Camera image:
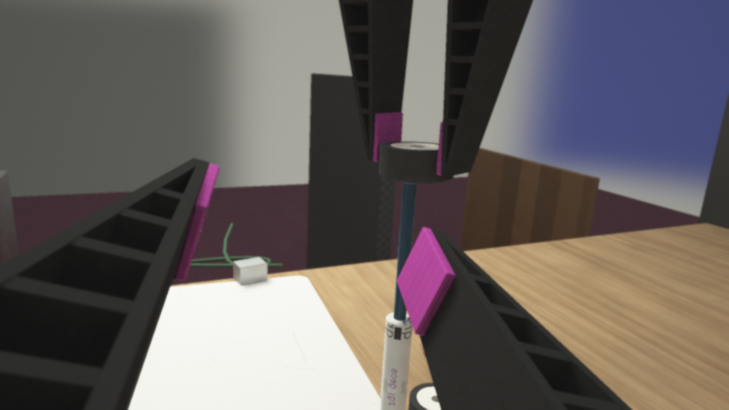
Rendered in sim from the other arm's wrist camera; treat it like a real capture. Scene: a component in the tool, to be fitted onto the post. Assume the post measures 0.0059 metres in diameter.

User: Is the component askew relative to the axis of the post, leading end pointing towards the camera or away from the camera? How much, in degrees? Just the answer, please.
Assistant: Towards, 1°
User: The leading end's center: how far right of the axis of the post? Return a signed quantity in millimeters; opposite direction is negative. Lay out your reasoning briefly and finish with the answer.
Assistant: Leading end at (415, 176), post at (410, 182)
Gap along the axis ≈ 3.5 mm
Pushed straight on, it lands at (415, 184)
Its miss has a component of 5.2 px right
Scale that way ≈ 2.39 px/mm
Offset = 5.2 / 2.39 = 2.2 mm
=> 2.2
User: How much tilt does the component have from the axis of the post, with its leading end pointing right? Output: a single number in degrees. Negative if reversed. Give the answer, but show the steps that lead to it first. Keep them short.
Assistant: Leading end at (415, 176)
10 mm back along its center line: (417, 152)
If it were straight, that would be at (417, 152)
The difference has a component of 0.4 px left
At about 2.45 px/mm, that's 0.4 / 2.45 = 0.2 mm
Its back end leans asin(0.2 / 10) = 1° that way, so its leading end points right
=> 1
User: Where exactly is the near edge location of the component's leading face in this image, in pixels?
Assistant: (415, 183)
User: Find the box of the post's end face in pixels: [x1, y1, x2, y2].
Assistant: [403, 181, 417, 184]
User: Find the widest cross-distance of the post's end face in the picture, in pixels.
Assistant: 14 px
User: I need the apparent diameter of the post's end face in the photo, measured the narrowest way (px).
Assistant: 3 px
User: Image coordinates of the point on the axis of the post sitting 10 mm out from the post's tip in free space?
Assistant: (411, 159)
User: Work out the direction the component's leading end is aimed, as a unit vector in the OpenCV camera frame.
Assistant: [-0.03, 0.97, 0.24]
